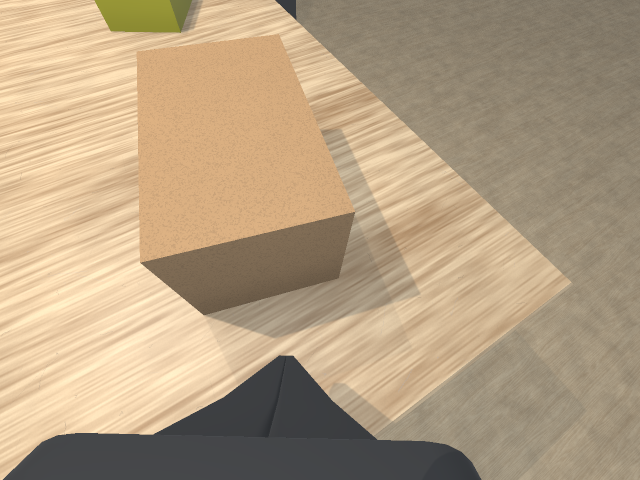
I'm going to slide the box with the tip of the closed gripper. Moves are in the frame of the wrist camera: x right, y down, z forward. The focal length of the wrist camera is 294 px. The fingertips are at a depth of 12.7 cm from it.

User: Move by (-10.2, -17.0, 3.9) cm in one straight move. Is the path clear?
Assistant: No

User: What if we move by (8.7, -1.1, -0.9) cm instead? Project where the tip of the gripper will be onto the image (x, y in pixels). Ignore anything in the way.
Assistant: (498, 341)

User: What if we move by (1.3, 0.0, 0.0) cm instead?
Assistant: (315, 360)

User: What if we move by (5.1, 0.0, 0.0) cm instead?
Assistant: (404, 360)

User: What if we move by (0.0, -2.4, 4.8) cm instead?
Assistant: (295, 287)

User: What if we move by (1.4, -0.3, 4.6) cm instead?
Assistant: (318, 323)

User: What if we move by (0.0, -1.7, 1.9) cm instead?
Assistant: (290, 310)
